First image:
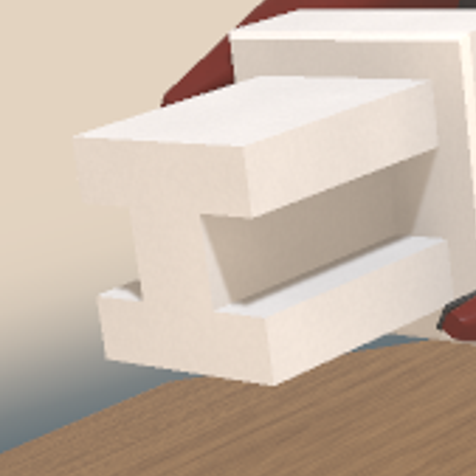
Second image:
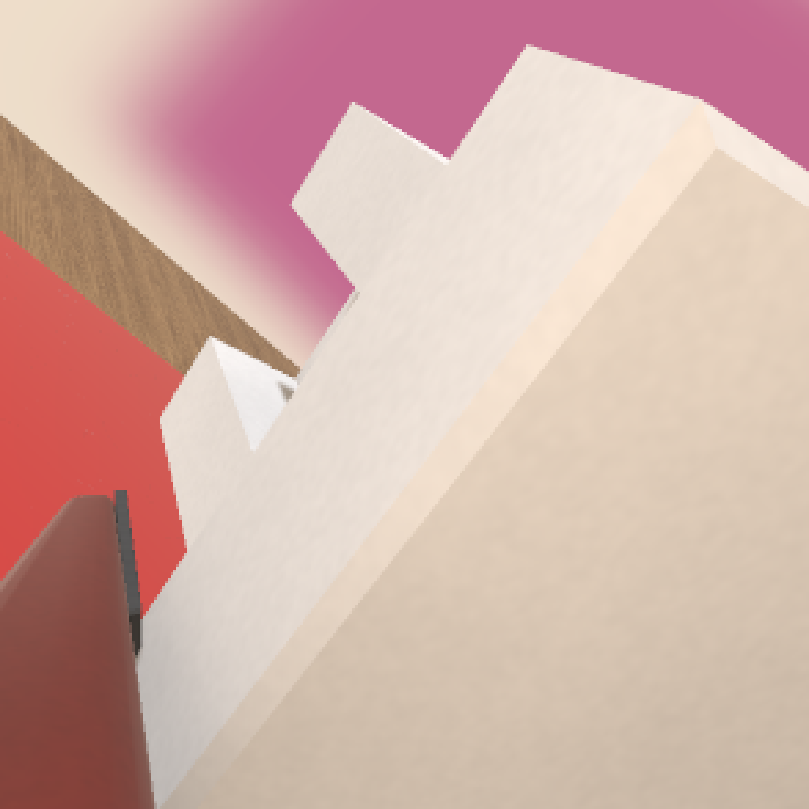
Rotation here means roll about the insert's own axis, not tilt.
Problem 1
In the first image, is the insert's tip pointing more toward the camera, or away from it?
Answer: Toward

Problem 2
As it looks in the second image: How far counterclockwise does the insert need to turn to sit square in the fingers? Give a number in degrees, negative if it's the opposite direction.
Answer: 30
